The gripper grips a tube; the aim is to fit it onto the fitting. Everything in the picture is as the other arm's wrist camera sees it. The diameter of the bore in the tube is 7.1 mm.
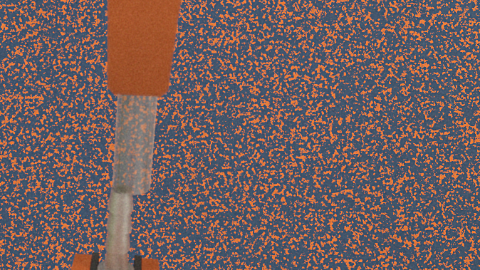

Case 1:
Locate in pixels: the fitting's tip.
(121, 189)
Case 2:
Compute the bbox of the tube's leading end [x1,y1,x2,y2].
[112, 178, 149, 195]
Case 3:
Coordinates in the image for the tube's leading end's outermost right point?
(150, 188)
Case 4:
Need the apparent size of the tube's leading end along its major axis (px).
37
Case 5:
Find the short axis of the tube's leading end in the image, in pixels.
17
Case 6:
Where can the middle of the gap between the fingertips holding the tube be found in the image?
(136, 83)
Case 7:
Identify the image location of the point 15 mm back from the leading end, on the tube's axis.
(135, 132)
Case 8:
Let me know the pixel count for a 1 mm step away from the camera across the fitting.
1.8
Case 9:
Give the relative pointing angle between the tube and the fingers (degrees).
0
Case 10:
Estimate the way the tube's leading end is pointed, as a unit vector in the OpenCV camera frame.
[-0.07, 0.96, 0.28]
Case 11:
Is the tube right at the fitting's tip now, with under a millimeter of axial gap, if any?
yes
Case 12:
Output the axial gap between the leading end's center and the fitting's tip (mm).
0.5
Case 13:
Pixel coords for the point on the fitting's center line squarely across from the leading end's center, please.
(121, 187)
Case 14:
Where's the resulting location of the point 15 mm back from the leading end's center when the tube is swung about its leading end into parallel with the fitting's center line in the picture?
(135, 132)
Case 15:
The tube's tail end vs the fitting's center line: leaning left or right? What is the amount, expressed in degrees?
1 degree left
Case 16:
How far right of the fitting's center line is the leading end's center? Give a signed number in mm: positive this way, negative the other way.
2.4
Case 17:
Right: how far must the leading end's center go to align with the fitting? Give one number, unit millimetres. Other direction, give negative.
-2.4
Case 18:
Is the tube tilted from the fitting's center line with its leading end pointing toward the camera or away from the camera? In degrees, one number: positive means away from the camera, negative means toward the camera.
0
